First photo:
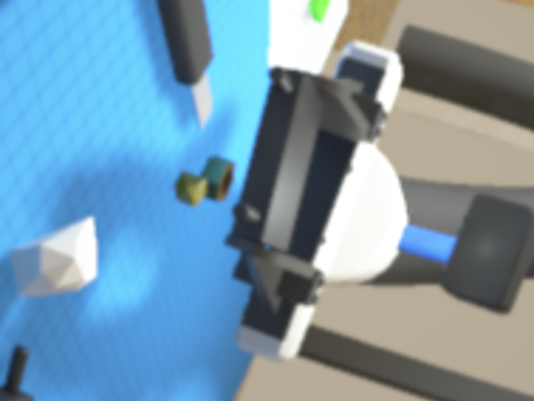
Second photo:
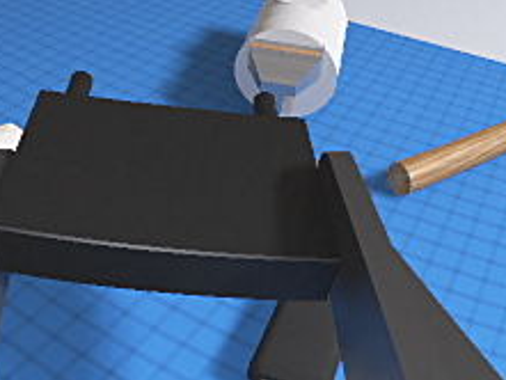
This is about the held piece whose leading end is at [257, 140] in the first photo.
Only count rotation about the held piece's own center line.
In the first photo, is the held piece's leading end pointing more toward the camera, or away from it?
toward

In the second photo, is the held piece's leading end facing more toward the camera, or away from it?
away

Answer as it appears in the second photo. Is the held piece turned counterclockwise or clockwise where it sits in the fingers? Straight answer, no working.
clockwise

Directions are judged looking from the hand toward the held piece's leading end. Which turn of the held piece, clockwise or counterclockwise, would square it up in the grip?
counterclockwise
